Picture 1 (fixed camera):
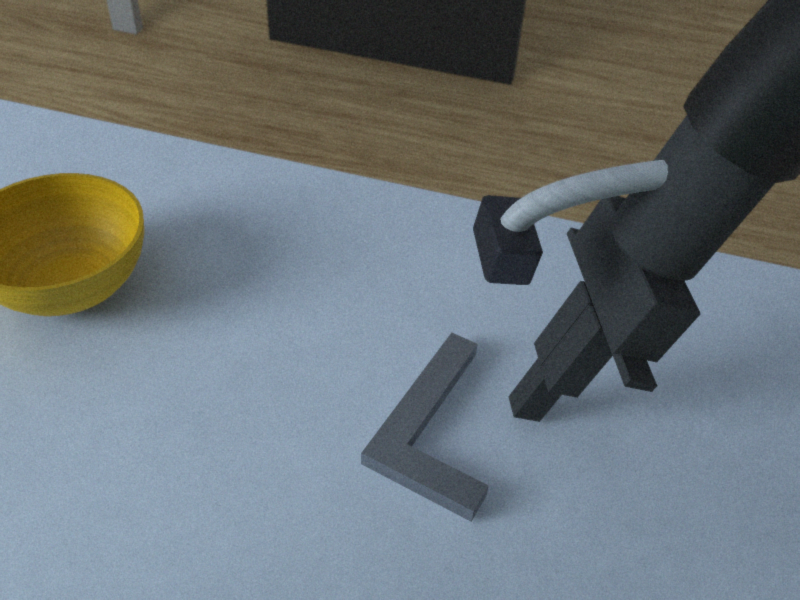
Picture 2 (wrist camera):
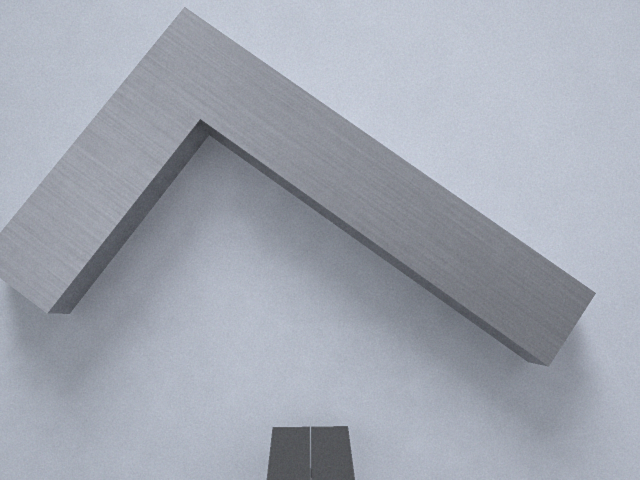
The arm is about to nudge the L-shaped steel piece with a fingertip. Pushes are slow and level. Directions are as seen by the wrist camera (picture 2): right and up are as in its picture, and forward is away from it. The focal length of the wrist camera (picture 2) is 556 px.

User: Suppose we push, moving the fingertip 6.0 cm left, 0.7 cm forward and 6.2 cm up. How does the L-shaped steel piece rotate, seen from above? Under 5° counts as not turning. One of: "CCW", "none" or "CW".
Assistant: CW
